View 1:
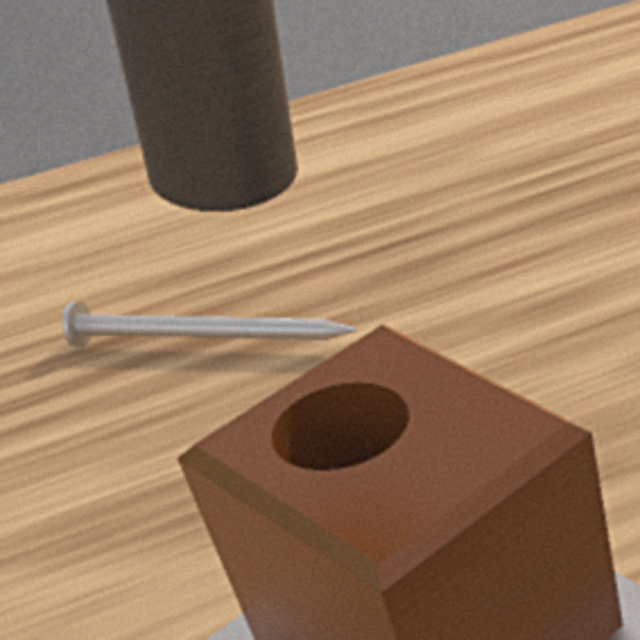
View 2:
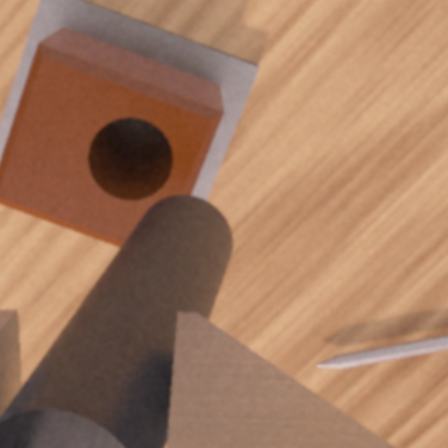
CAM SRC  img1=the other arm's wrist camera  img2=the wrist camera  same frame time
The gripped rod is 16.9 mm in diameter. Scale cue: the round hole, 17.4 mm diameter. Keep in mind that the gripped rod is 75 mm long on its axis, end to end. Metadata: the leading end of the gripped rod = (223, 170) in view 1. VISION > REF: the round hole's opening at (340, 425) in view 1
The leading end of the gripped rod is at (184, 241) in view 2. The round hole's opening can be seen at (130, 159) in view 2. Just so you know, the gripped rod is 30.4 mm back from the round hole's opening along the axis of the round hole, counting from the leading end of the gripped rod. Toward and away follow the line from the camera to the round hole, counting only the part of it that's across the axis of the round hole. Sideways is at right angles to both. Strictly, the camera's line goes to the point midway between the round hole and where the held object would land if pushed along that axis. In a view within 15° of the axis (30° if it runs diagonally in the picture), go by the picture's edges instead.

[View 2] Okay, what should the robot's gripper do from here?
Swing the gripped rod's back end 9° right, pivoting on its tip. Move the gripped rod 12 mm left and 7 mm up in the image. Then guide it straight in.
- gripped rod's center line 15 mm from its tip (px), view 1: (201, 52)
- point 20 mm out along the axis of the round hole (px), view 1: (298, 293)
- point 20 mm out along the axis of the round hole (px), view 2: (122, 184)
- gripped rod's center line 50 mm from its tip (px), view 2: (117, 371)
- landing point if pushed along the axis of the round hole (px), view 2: (186, 194)
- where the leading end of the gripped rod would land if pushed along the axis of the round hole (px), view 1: (292, 376)
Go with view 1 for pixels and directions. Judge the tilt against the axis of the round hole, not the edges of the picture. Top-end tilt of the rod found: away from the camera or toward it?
The top end is tilted 5° toward the camera.
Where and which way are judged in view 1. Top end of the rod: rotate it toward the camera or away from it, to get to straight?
Away
